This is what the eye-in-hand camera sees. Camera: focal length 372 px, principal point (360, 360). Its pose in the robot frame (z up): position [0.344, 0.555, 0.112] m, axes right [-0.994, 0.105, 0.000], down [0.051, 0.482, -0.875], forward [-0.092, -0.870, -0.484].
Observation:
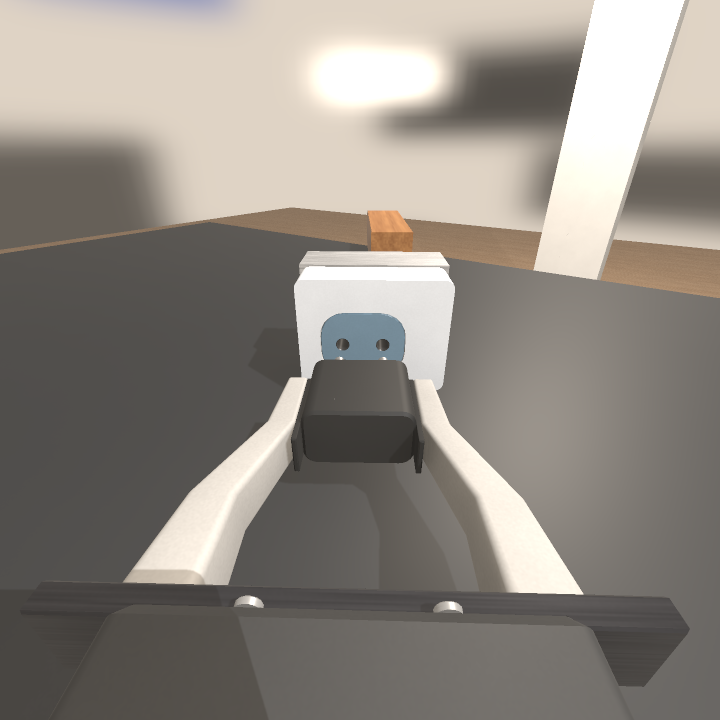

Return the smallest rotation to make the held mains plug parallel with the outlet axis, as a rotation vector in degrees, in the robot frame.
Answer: [0, 0, 0]
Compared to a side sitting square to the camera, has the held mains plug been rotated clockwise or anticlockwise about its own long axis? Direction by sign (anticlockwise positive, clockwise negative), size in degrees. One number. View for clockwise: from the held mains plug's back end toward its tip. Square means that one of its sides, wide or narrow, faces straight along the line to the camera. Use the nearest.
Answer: 2
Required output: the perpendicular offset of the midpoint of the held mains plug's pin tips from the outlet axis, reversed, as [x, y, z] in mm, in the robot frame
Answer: [-0.4, 0.0, 0.3]
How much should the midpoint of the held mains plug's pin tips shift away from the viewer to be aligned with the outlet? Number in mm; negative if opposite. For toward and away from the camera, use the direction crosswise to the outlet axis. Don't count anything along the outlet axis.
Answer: -0.3
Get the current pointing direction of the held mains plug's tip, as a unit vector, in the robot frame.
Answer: [-0.13, -0.99, 0.01]
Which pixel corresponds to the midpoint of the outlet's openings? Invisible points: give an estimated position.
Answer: (362, 344)
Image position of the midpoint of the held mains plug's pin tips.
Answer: (361, 360)
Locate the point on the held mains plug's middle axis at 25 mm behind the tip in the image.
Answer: (360, 393)
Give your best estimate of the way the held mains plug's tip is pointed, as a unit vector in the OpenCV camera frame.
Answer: [0.02, -0.49, 0.87]
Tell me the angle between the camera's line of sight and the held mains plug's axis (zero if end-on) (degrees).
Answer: 30
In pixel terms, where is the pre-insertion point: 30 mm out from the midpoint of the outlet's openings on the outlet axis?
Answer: (361, 378)
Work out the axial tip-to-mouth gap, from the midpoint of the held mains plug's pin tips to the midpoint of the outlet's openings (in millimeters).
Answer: 15.1
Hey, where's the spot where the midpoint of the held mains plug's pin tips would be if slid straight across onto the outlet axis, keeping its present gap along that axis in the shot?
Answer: (362, 360)
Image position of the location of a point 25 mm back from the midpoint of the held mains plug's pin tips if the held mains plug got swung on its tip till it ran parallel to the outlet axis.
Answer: (359, 392)
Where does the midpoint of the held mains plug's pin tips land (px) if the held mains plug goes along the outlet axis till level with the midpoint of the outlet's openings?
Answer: (361, 345)
